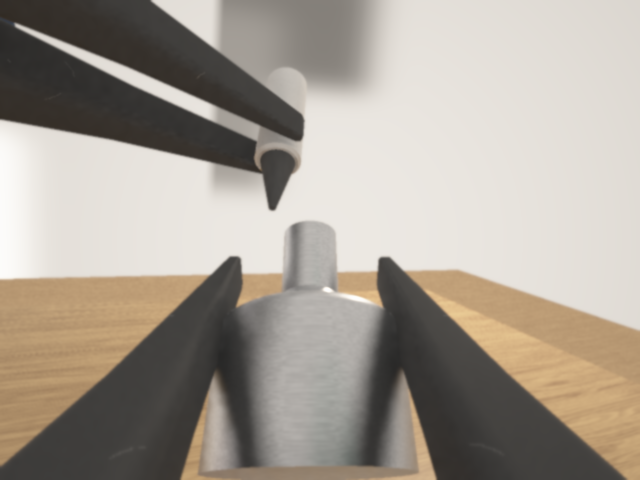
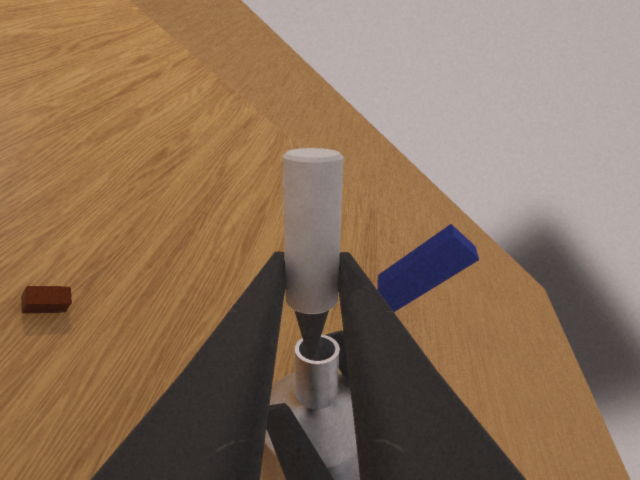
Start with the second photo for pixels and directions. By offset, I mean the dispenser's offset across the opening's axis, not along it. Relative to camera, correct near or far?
Far
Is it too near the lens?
Yes
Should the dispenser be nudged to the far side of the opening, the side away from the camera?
Yes
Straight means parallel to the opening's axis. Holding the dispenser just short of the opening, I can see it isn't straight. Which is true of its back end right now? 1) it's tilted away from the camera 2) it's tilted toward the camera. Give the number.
1
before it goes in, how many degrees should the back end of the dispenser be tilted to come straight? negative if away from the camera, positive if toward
+2.2°
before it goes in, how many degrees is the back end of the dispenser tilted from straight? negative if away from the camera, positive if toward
-2.2°
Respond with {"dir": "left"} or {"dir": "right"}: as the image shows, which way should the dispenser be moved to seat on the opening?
{"dir": "right"}
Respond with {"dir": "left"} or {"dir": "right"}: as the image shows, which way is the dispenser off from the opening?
{"dir": "left"}
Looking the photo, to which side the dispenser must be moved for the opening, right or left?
Right
